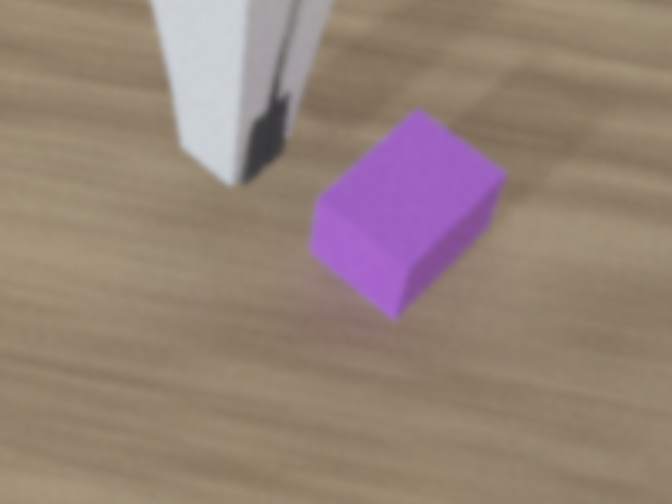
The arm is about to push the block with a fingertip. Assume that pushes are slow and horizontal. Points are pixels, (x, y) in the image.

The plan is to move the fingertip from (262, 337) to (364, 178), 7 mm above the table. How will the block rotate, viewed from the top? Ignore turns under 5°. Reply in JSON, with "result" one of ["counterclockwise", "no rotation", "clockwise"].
{"result": "clockwise"}
